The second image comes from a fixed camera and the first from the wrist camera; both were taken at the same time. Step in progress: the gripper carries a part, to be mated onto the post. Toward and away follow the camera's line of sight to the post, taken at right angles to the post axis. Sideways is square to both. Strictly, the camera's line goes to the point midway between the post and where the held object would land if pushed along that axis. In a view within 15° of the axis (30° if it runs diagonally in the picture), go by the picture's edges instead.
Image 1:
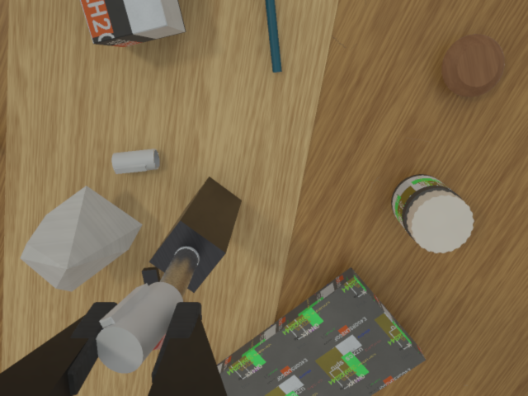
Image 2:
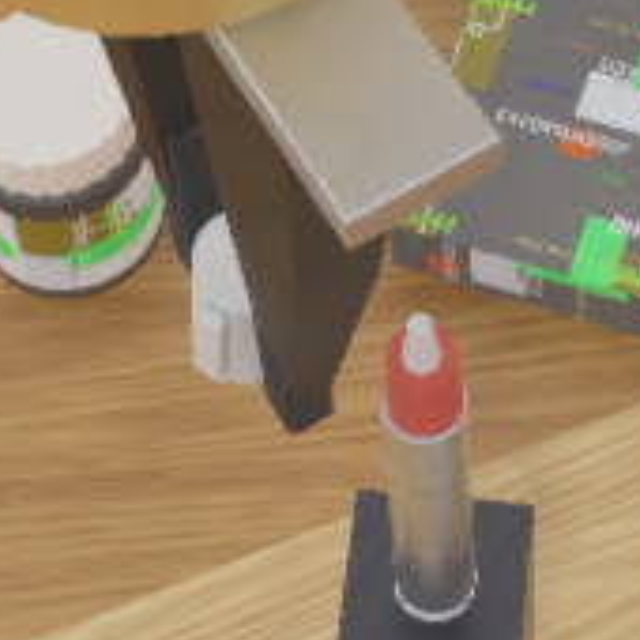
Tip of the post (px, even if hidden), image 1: (139, 353)
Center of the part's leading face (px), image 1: (163, 301)
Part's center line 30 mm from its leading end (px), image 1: (120, 348)
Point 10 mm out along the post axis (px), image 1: (131, 370)
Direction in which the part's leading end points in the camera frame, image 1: [0.22, -0.25, 0.94]
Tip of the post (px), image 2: (419, 324)
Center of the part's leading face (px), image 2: (244, 333)
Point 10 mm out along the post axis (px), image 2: (417, 291)
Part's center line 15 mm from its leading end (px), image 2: (245, 299)
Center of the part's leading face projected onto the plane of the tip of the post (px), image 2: (246, 342)
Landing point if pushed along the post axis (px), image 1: (165, 297)

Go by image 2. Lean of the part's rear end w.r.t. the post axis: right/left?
Right

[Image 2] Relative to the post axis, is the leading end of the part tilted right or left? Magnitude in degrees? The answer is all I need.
Left, 4°

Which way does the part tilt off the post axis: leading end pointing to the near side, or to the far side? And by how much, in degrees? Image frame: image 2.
Far side, 10°

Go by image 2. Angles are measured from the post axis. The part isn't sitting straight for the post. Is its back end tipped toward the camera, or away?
Toward

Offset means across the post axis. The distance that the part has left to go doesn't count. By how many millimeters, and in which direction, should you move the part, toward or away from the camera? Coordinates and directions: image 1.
26 mm away from the camera

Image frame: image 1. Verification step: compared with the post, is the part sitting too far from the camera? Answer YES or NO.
NO
